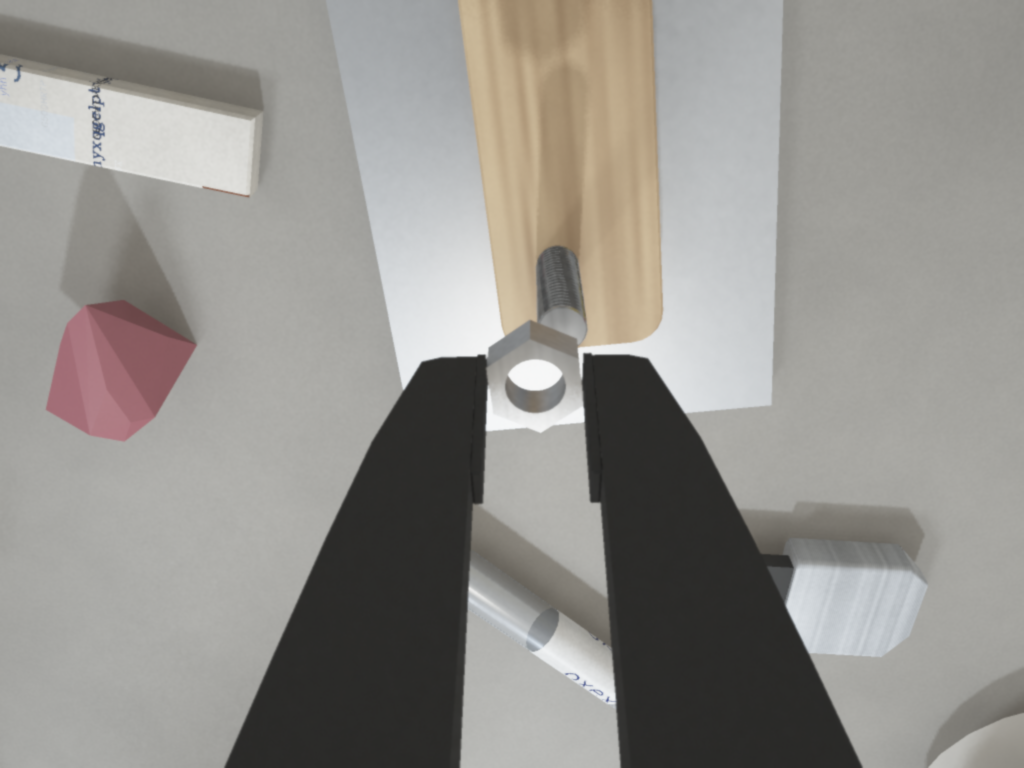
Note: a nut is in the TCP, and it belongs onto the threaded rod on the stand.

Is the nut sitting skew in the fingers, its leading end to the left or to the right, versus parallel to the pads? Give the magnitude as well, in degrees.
0°

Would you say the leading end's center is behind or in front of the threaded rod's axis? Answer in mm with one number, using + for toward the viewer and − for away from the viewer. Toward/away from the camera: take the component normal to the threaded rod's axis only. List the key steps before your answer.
Leading end at (535, 364), threaded rod at (562, 329)
Gap along the axis ≈ 10.0 mm
Pushed straight on, it lands at (534, 335)
Its miss has a component of 4.1 px away from the viewer
Scale that way ≈ 5.84 px/mm
Offset = 4.1 / 5.84 = 0.7 mm
Final answer: -0.7

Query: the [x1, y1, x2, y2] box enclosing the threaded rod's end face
[537, 307, 587, 351]

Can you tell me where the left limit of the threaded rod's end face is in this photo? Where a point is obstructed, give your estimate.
(537, 331)

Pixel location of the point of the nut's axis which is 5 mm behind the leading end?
(535, 381)

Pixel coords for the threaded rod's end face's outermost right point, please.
(587, 328)

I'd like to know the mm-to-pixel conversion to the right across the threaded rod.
6.5

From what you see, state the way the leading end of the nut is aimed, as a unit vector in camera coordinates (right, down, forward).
[0.02, -0.48, 0.88]
